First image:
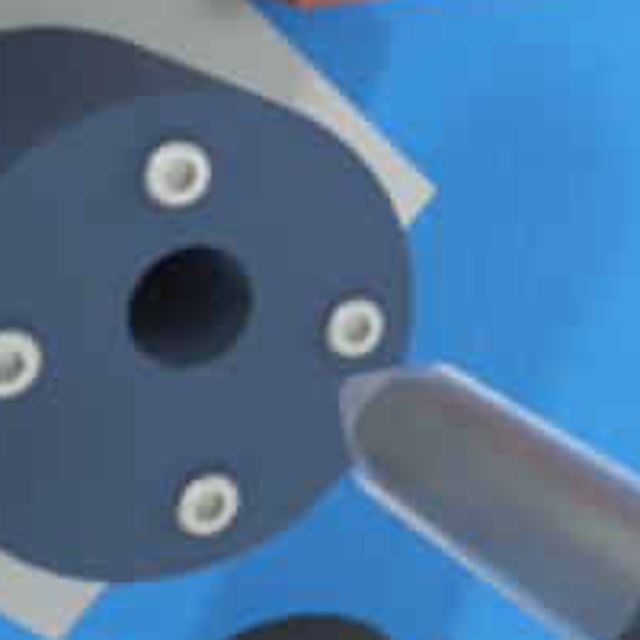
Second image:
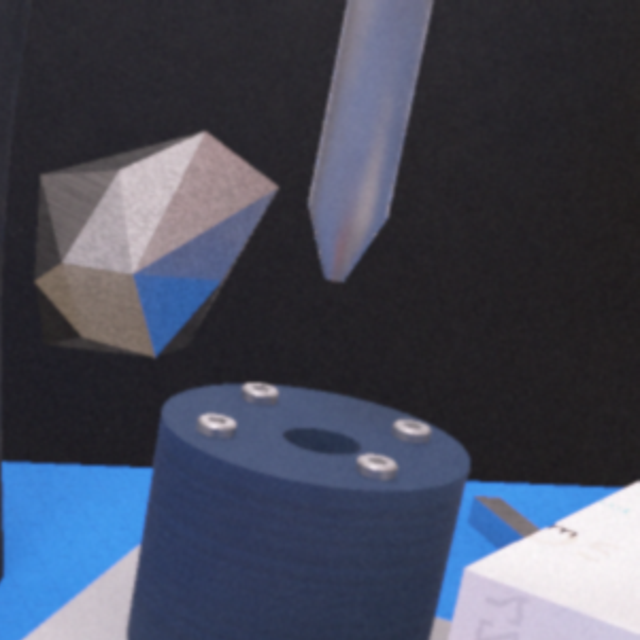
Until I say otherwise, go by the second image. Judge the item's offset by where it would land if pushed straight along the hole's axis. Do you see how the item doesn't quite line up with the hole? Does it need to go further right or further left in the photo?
It needs to go further right.

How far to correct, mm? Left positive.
-3.1 mm

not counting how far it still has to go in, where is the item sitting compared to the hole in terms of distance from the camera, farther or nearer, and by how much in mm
nearer, 1.2 mm

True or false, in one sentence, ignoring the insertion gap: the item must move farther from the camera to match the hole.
True, it must move farther from the camera.

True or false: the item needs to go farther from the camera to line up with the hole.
True
